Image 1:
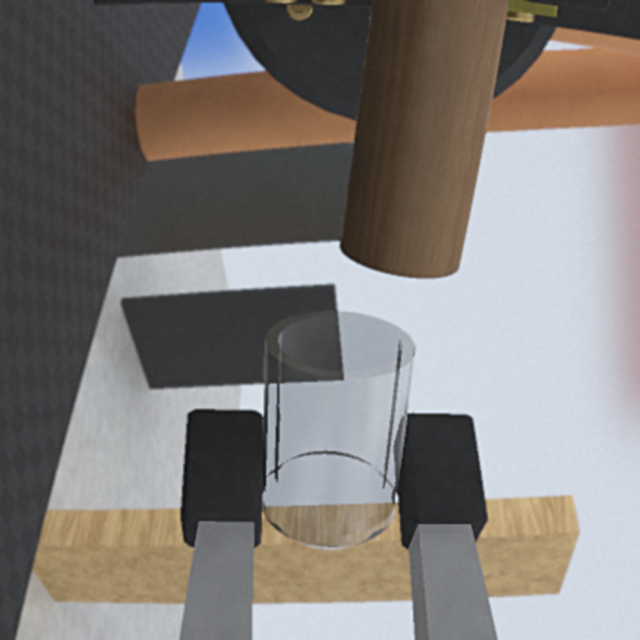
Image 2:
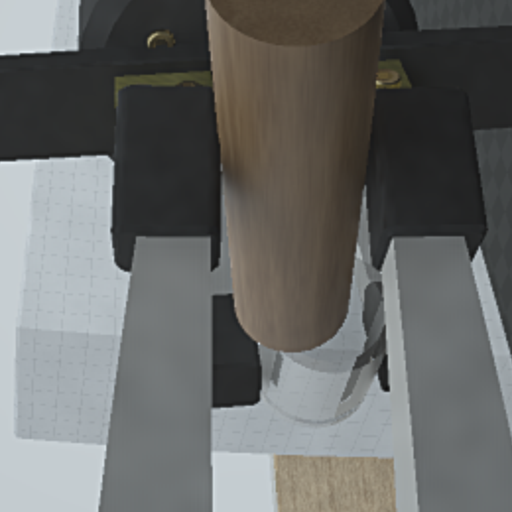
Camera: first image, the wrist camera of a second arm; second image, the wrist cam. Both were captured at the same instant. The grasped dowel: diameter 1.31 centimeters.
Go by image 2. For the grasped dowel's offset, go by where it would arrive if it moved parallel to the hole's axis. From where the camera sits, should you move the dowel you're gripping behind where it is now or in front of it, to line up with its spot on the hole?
Behind
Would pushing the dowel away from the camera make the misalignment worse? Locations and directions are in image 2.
No
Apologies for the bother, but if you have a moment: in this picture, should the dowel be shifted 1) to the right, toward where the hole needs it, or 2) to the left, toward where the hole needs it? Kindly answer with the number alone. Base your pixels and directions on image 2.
1
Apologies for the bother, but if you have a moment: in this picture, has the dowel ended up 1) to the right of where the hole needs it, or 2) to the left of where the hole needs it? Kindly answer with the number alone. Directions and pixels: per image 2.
2
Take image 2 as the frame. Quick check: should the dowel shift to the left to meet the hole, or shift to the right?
It should shift to the right.
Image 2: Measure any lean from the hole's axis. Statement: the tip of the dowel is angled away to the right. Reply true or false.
true
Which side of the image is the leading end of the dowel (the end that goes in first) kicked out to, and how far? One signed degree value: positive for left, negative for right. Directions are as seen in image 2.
-4.3°
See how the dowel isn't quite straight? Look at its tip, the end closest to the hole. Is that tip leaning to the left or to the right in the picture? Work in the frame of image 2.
Right
